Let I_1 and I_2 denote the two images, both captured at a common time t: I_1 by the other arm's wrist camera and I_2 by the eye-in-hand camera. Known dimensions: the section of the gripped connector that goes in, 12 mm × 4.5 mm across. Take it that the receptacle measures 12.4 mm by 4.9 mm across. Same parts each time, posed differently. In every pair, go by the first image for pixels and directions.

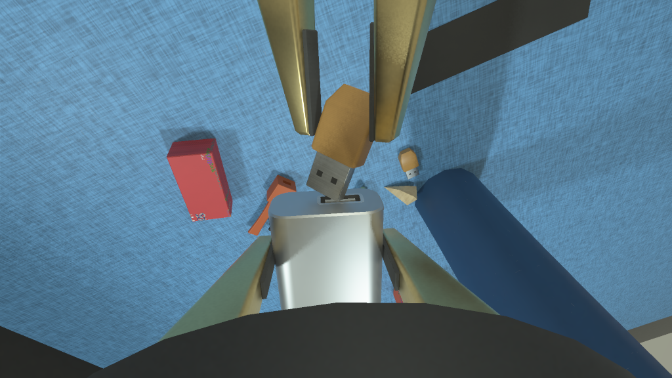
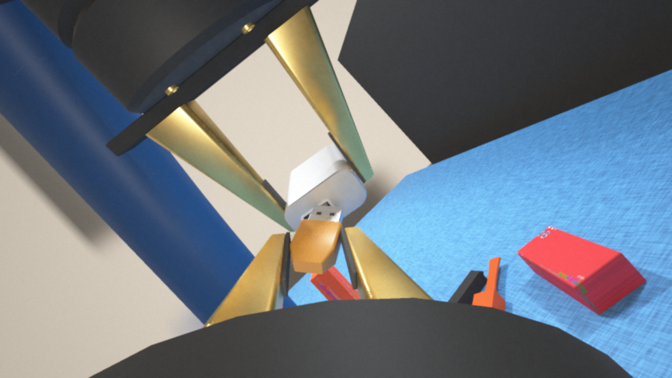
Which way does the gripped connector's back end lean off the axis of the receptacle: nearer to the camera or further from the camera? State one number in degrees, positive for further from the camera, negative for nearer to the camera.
1.0

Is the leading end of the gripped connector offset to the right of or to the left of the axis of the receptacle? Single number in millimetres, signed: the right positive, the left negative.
-5

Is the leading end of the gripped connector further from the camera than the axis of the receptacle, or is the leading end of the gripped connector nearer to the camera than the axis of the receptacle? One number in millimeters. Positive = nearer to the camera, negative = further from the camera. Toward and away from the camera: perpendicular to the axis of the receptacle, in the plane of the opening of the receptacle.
0
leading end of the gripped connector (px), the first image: (324,192)
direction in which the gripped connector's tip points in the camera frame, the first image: [-0.32, 0.88, 0.34]

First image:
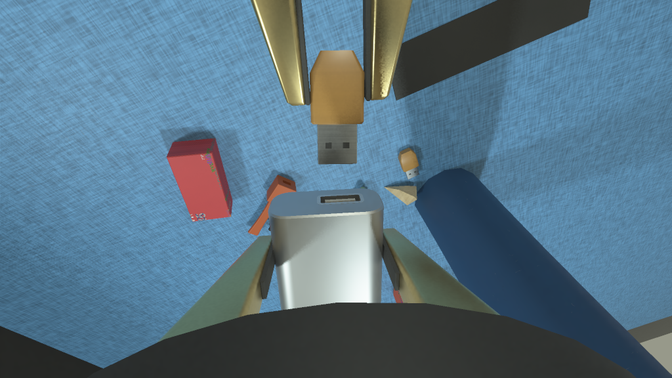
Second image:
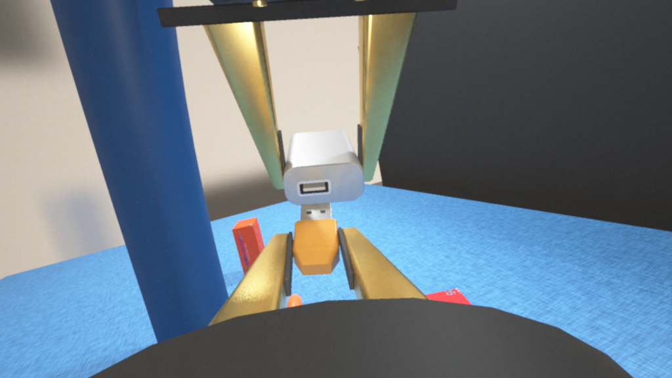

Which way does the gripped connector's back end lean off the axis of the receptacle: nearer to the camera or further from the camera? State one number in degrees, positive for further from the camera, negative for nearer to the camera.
9.5

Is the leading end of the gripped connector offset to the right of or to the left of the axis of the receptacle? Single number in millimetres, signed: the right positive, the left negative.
-1

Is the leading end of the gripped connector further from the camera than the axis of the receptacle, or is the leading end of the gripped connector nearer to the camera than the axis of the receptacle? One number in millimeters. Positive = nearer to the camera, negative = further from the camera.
-4
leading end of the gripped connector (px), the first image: (337,163)
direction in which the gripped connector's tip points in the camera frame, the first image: [0.01, 0.97, 0.23]

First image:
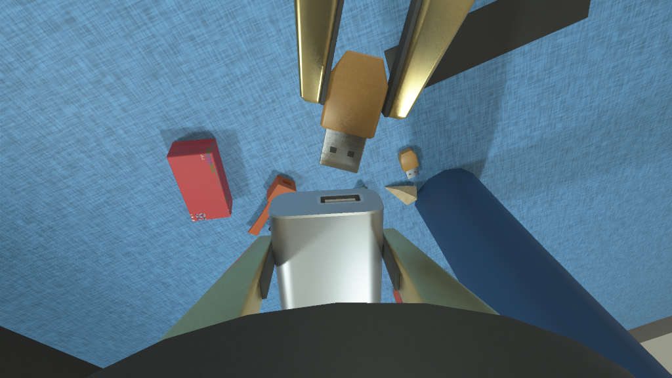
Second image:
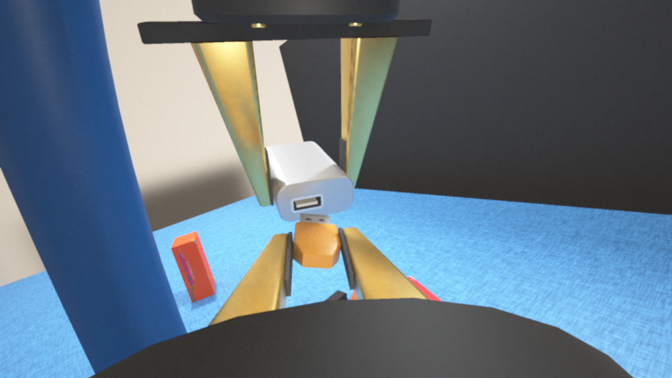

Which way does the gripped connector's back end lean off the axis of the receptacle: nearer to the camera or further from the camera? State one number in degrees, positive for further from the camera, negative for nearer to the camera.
-7.0

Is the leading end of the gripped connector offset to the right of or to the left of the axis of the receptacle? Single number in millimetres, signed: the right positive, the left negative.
0

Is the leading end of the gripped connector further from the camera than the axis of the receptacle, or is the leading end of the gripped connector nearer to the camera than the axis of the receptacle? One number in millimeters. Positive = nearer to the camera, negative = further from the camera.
-2
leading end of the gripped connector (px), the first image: (338,166)
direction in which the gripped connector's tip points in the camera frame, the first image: [-0.20, 0.85, 0.49]

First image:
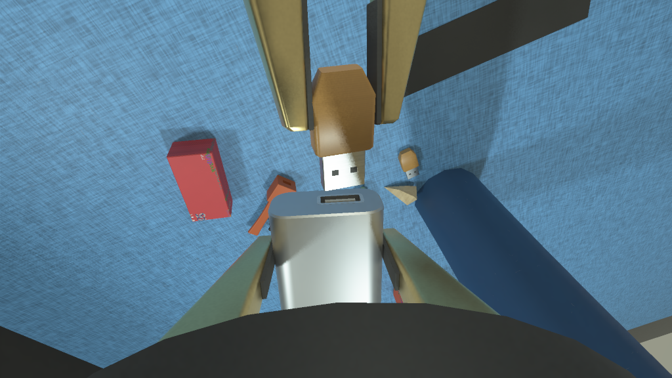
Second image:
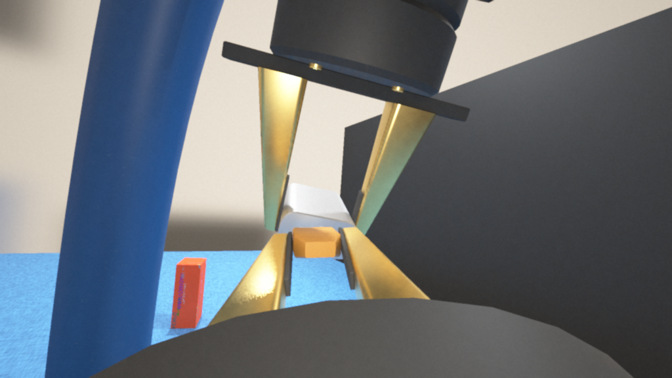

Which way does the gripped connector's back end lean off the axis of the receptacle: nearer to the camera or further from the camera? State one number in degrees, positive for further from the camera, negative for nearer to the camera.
-12.8

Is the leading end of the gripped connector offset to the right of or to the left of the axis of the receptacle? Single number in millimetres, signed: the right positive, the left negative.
1

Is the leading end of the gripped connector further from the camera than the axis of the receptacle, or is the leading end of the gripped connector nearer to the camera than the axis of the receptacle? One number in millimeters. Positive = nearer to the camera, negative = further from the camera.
5
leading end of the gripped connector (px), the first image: (342,183)
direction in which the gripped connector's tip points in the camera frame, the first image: [0.04, 0.81, 0.58]

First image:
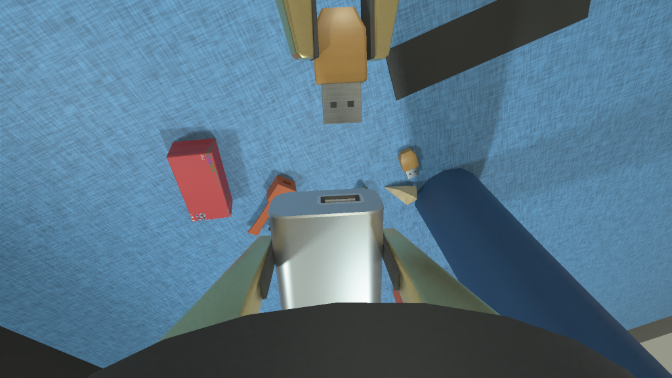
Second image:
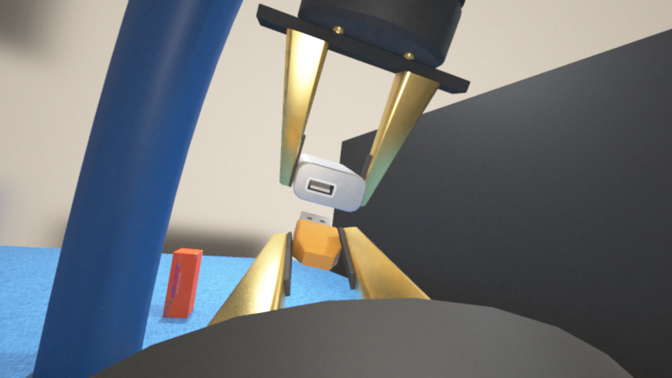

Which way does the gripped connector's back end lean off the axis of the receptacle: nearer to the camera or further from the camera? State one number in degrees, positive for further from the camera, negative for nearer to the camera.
8.2

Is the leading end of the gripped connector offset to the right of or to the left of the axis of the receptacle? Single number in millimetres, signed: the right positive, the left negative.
1

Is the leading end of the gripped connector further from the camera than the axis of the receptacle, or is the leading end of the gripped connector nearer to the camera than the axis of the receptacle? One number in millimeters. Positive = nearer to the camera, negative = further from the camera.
-10
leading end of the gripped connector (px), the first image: (342,123)
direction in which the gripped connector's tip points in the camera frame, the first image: [0.05, 0.97, 0.25]
